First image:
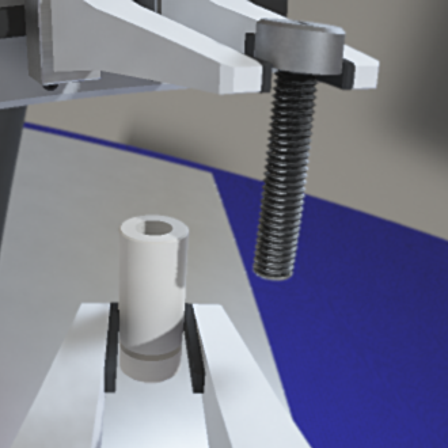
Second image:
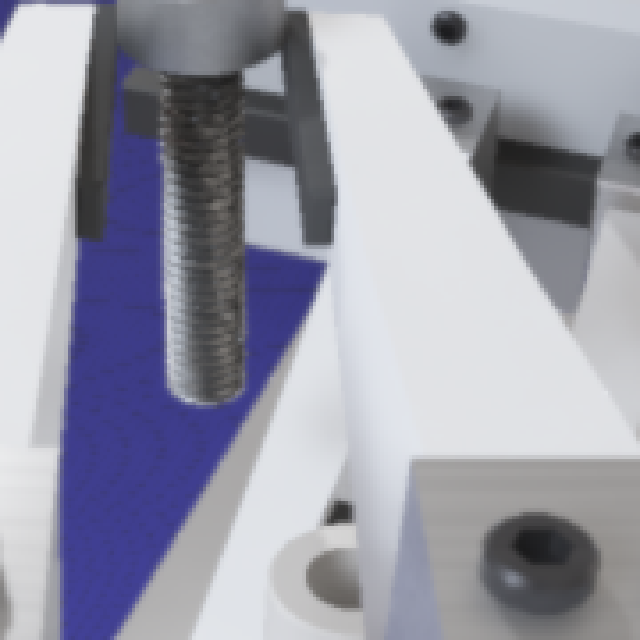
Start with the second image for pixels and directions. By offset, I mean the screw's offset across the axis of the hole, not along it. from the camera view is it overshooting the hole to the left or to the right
to the left

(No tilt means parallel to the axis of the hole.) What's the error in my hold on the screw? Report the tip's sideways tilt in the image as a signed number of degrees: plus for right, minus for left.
2°

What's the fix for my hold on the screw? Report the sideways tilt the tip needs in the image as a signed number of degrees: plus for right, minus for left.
-2°

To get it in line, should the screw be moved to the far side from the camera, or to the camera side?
To the camera side, 27.2 mm.

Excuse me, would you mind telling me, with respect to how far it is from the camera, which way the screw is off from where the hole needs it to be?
Too far from the camera

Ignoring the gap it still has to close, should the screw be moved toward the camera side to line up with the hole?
Yes
